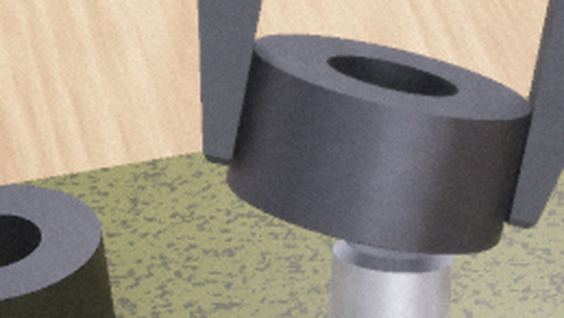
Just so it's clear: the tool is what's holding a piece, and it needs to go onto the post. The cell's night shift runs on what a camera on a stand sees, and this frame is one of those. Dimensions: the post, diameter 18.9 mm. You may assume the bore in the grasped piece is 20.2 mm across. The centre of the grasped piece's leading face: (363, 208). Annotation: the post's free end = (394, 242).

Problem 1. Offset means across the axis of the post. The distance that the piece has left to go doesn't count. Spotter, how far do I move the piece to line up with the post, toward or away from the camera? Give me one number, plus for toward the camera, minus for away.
-7 mm
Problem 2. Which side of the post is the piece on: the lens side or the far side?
the lens side
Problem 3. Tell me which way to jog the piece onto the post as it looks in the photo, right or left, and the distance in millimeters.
Right, 5 millimeters
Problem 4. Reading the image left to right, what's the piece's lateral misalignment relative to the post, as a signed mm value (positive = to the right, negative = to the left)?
-5 mm
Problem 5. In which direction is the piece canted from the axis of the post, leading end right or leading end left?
Left
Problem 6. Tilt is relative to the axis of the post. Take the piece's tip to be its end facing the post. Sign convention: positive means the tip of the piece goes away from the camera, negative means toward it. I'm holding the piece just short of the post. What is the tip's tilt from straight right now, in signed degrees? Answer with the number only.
-4
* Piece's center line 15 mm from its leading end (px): (384, 113)
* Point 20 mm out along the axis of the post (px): (404, 118)
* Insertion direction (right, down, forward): [-0.12, 0.91, 0.39]
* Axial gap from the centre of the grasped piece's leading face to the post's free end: 7 mm
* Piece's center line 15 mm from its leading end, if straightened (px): (371, 113)
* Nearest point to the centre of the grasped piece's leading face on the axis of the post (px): (397, 196)
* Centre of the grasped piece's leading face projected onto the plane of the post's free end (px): (360, 255)
